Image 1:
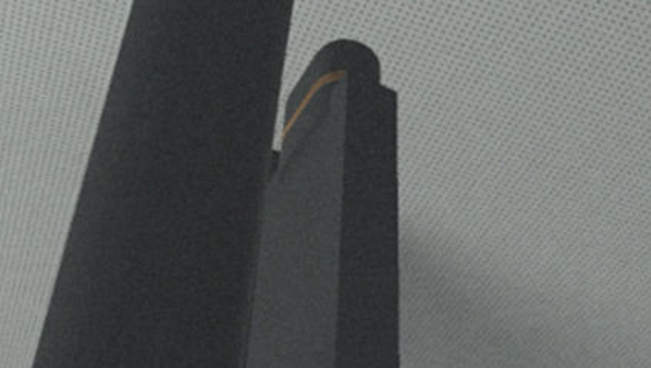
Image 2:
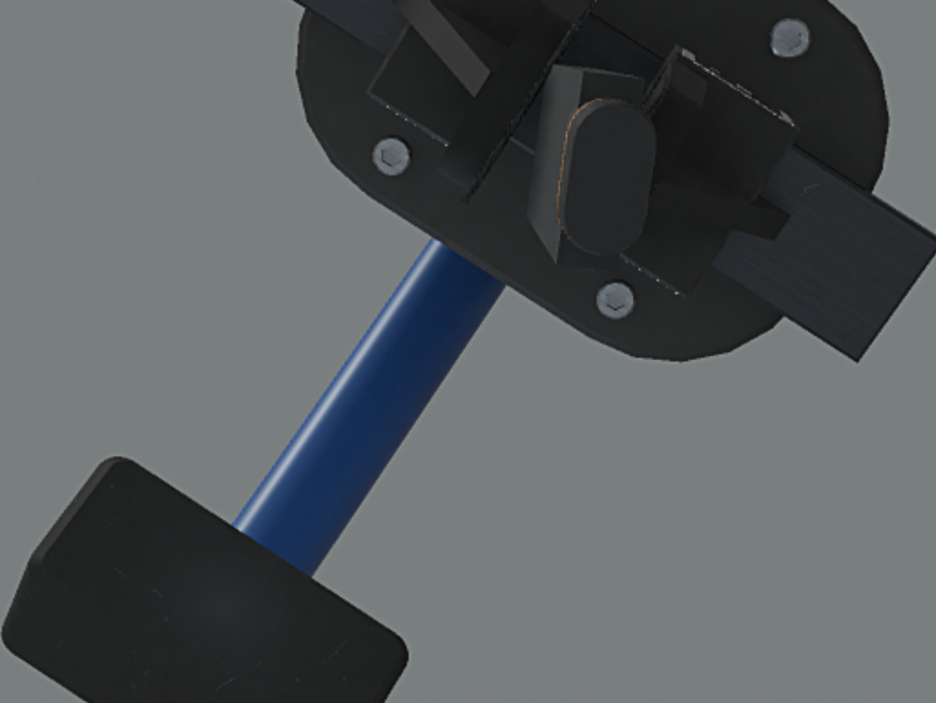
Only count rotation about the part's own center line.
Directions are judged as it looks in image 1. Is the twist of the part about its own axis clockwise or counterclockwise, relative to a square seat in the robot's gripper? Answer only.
clockwise

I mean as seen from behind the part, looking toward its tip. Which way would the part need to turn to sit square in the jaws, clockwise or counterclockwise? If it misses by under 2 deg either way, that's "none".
counterclockwise

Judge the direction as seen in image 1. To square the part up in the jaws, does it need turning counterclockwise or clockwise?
counterclockwise

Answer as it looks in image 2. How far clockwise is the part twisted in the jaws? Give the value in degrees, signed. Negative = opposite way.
-25

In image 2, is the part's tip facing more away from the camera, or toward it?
toward
